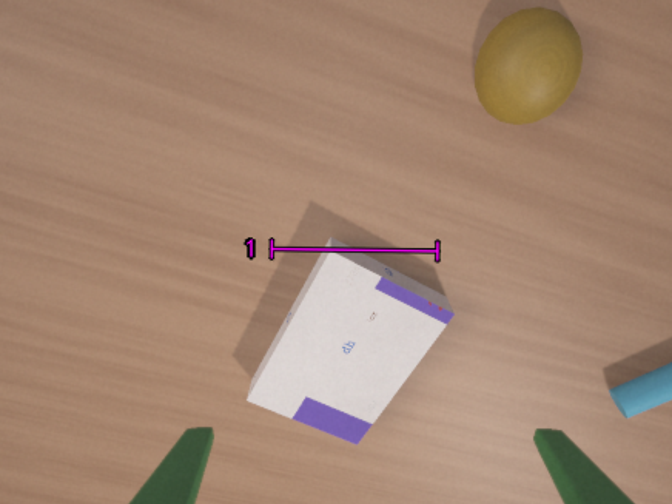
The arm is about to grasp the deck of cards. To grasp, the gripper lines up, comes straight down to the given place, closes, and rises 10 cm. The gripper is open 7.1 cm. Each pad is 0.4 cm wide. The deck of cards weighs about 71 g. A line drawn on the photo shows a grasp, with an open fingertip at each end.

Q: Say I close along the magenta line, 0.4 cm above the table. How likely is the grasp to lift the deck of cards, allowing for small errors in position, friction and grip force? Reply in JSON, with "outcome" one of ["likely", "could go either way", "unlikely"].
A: {"outcome": "unlikely"}
